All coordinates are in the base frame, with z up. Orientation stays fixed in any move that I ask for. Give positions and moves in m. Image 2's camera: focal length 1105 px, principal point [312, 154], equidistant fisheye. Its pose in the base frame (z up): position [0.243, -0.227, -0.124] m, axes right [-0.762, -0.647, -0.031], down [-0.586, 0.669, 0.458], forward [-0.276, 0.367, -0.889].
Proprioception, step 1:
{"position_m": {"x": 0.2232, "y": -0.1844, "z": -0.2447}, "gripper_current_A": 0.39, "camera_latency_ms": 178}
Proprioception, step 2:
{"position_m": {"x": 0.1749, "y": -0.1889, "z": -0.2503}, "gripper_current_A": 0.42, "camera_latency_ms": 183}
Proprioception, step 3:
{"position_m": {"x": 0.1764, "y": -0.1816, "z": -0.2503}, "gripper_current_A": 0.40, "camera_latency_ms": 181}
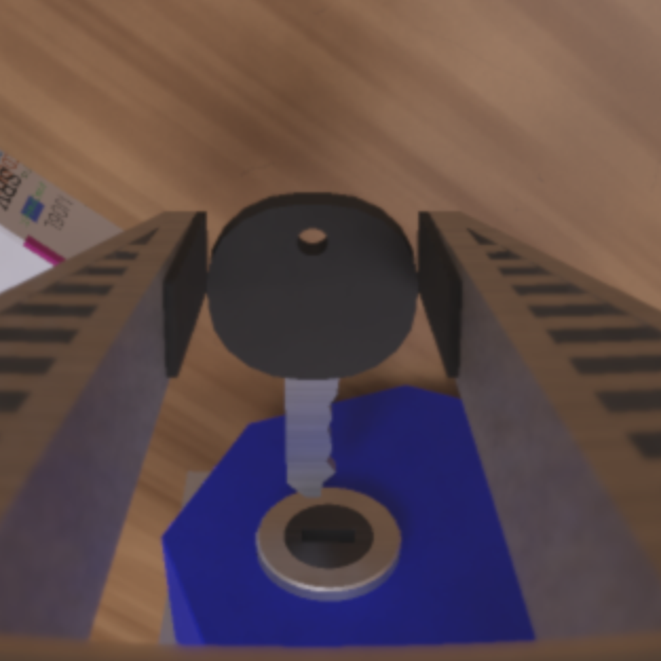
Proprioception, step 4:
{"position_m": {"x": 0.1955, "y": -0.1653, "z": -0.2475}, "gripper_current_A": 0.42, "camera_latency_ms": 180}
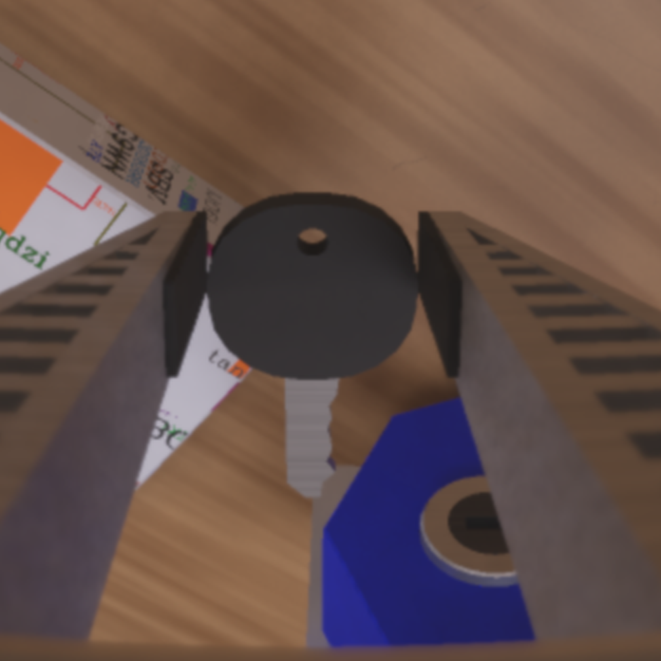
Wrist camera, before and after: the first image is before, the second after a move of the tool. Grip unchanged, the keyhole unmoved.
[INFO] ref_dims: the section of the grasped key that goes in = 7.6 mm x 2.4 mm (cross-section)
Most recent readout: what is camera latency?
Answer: 180 ms
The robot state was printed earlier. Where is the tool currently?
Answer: {"x": 0.1955, "y": -0.1653, "z": -0.2475}
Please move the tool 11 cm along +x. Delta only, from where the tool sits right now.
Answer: {"x": 0.1100, "y": 0.0000, "z": 0.0000}
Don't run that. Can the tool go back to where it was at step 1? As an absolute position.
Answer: {"x": 0.2232, "y": -0.1844, "z": -0.2447}
